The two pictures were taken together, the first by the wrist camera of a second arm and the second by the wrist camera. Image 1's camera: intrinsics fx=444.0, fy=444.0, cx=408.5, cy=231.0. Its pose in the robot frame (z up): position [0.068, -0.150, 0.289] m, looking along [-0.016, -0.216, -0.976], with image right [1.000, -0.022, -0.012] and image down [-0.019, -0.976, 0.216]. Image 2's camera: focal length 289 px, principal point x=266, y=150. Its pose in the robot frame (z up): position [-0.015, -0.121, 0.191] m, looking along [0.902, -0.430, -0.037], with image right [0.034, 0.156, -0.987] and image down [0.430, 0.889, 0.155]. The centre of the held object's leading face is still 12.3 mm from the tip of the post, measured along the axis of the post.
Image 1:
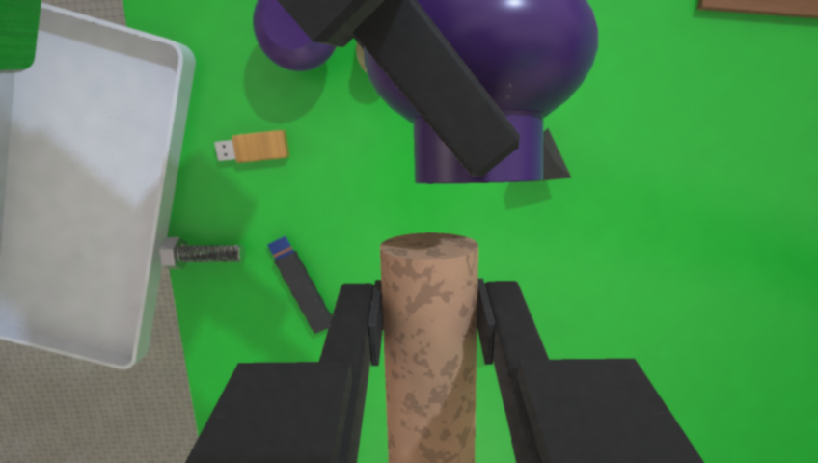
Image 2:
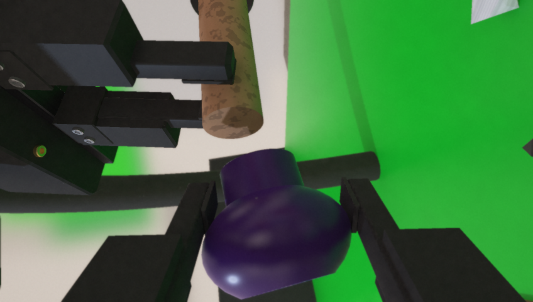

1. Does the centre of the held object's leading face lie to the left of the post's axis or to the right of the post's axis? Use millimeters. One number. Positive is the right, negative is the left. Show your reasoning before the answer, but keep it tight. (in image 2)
Leading end at x=257, y=167, post at x=233, y=124
Gap along the axis ≈ 12.3 mm
Pushed straight on, it lands at x=254, y=137
Its miss has a component of 18.8 px to the right
Scale that way ≈ 2.78 px/mm
Offset = 18.8 / 2.78 = 6.8 mm
Answer: 6.8
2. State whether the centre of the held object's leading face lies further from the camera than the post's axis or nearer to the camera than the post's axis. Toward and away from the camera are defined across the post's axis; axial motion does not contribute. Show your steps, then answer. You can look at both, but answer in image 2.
Image 2: leading end at x=257, y=167, post at x=233, y=124
Image 1: leading end at x=477, y=181, post at x=428, y=244
Let g be the gap along the axis, d the offset away from image 2's camera, and s the offset to the right in image 2
s ≈ 6.8 mm
In image 2 it looks 16.0 mm out along the axis: 0.85 g + 0.52 d - 0.02 s = 16.0
In image 1 it looks 10.8 mm across the axis (right is positive): 1.0 d + 0.02 s = 10.8
Solving: g = 12.5 mm, d = 10.7 mm
Answer: further
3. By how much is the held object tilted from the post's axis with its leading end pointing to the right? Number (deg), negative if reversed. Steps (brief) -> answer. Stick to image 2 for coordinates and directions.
Leading end at x=257, y=167
30 mm back along its center line: x=279, y=252
If it were straight, that would be at x=268, y=254
The difference has a component of 11.6 px to the right
At about 3.17 px/mm, that's 11.6 / 3.17 = 3.7 mm
Its rear end leans asin(3.7 / 30) = 7° that way, so its leading end points to the left
Answer: -7
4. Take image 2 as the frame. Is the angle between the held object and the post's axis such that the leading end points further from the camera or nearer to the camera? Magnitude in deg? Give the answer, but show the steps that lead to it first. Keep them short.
If it were straight, the held object would be seen about 67° from end-on
It's seen about 67° from end-on
Its rear end leans 67 - 67 = 0°
Answer: 0 deg
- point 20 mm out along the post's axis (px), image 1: x=427, y=149
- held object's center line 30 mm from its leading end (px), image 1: x=476, y=38
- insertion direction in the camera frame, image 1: [0.02, 0.97, 0.25]
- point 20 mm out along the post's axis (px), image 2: x=238, y=178
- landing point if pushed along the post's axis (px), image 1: x=476, y=236
